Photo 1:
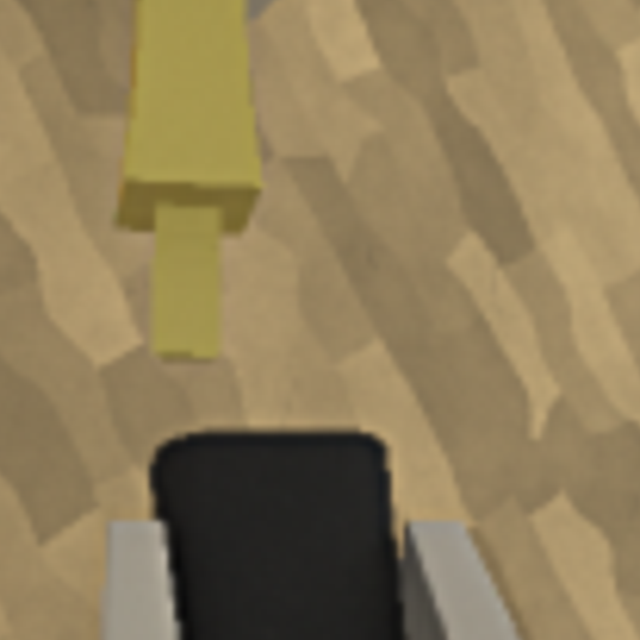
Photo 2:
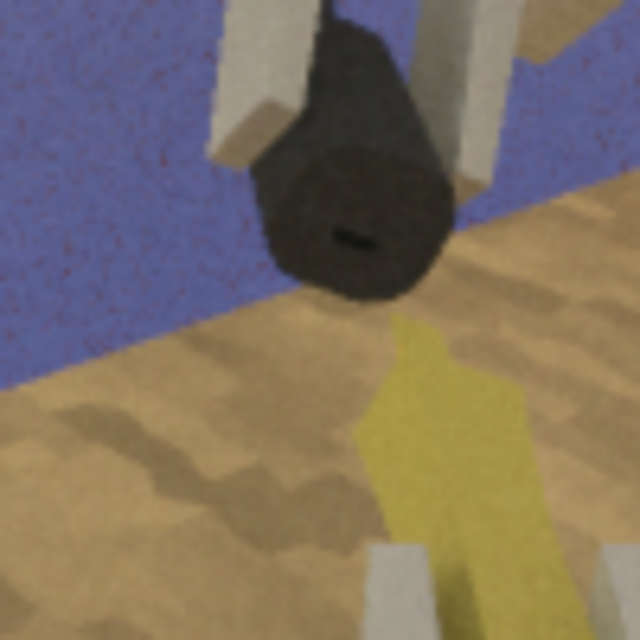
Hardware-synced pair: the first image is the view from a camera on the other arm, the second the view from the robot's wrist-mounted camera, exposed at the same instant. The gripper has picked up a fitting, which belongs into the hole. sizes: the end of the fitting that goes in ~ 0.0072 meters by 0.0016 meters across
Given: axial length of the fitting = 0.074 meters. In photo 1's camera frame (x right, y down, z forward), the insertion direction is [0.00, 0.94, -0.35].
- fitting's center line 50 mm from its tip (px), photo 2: (495, 616)
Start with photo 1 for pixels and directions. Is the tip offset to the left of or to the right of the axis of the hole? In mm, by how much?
left, 7 mm
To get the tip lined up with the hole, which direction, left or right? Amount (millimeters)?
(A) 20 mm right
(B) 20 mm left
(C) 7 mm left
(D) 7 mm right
D
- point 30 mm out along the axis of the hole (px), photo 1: (243, 195)
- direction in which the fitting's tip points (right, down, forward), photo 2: [-0.07, -0.58, 0.81]
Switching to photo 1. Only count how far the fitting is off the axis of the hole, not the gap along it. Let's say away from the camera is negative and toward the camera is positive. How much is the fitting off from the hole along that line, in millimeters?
-1 mm
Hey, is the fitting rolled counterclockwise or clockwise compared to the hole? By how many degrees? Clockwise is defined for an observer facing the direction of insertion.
Can't tell exactly from this view: probably between 13.0° clockwise and 16.0° counterclockwise. A closer look or another angle would help.
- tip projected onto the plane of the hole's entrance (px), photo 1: (189, 468)
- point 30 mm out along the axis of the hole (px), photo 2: (401, 380)
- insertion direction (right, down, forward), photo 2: [-0.11, -0.59, 0.80]
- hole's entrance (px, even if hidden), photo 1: (260, 462)
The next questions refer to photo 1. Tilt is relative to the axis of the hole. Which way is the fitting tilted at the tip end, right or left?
Left
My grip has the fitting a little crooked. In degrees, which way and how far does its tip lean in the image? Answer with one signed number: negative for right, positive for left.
2.7°
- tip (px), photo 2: (412, 325)
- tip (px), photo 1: (184, 358)
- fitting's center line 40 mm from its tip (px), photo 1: (186, 33)
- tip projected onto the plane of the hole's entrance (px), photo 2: (394, 273)
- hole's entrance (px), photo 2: (355, 241)
